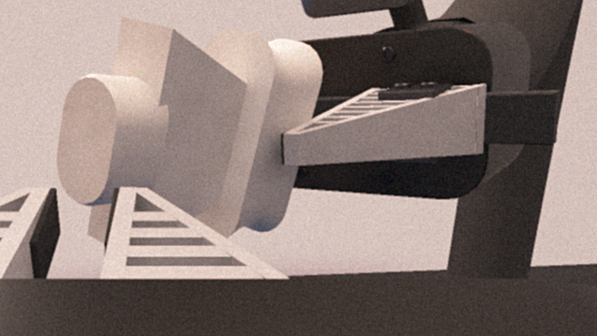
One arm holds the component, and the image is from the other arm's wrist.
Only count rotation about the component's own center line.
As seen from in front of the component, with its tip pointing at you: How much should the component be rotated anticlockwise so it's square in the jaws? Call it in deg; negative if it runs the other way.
14
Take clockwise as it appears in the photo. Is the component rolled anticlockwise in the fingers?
no
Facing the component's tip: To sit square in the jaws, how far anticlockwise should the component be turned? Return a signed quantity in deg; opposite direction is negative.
14
